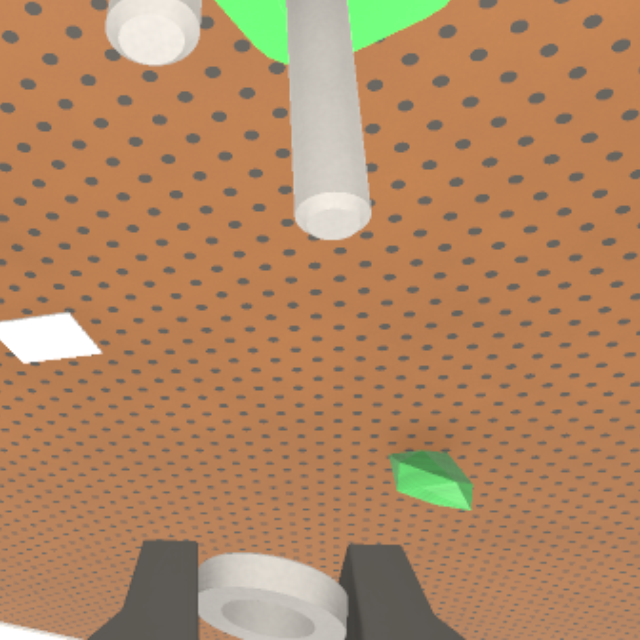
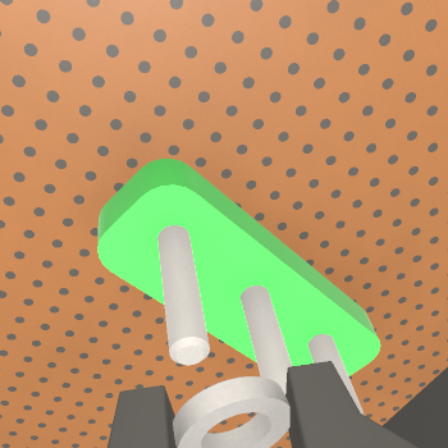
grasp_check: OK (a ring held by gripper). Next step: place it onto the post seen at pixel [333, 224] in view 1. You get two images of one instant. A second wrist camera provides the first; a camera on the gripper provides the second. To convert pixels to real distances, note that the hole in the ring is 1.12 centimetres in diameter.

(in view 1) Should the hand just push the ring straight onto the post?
Not yet. Tilt the ring's tail end 8° right and 7° to the far side, pivoting on its leading end. Shift the ring 9.3 mm right and 24.7 mm to the near side. Then guide it straight on.
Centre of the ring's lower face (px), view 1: (271, 585)
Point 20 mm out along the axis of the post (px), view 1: (344, 370)
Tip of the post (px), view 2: (190, 355)
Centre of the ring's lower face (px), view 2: (228, 412)
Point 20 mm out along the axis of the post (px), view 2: (200, 428)
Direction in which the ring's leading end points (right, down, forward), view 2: [-0.30, -0.66, 0.69]
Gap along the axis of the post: 35.9 mm
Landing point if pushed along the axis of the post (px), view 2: (200, 267)
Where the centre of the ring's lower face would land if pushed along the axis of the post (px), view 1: (268, 326)
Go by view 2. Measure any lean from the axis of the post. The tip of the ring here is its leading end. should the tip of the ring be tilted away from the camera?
yes
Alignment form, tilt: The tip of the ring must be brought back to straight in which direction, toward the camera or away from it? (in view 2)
The tip must be brought back 5° away from the camera.
